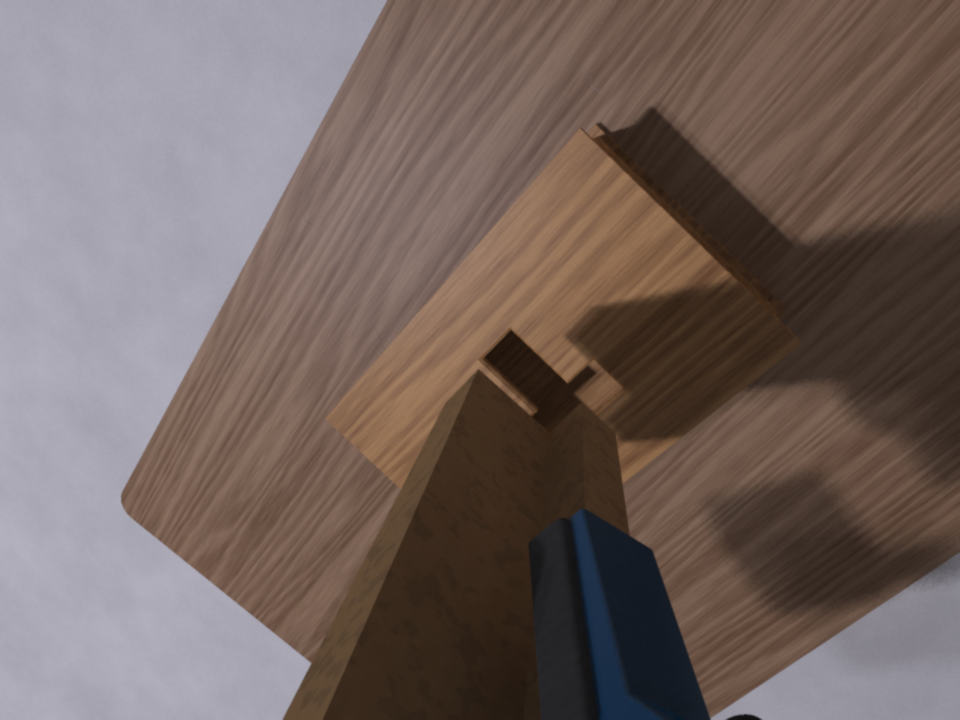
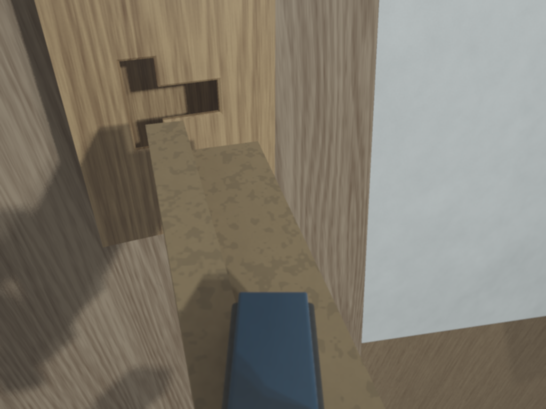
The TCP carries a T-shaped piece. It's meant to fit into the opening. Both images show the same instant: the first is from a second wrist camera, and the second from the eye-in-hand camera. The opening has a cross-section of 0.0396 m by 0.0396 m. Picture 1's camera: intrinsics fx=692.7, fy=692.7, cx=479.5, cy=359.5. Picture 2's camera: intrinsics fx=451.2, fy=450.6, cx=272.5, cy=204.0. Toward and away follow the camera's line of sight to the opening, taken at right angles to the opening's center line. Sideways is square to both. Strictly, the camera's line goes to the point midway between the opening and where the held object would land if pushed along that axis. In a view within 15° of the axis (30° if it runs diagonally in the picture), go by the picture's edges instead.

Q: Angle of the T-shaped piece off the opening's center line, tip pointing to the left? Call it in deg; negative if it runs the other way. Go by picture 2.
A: -6.7
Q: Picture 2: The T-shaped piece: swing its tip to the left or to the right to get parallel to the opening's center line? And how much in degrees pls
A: 6.7° left
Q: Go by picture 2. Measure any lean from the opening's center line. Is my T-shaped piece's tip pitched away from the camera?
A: No.
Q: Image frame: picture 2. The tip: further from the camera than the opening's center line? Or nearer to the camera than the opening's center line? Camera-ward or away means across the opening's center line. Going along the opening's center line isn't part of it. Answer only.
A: further
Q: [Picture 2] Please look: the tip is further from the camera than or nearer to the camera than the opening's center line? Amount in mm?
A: 6.2 mm further
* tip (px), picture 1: x=513, y=432
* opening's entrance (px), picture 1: x=538, y=386
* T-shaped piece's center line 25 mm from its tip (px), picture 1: x=505, y=473
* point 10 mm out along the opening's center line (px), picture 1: x=532, y=397
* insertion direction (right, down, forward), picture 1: [0.28, -0.34, 0.90]
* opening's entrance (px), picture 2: x=175, y=102
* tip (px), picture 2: x=206, y=163
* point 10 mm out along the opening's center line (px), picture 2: x=179, y=111
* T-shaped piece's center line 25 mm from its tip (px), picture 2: x=221, y=209
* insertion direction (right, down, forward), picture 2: [-0.36, -0.53, 0.77]
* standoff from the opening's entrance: 46.7 mm
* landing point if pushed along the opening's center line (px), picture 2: x=180, y=115
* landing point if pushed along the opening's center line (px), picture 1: x=547, y=371
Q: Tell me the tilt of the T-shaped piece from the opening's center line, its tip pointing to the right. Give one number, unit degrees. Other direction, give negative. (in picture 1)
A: -6.3
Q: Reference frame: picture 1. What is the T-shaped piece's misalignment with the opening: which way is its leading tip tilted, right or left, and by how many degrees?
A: Left, 6.3 degrees
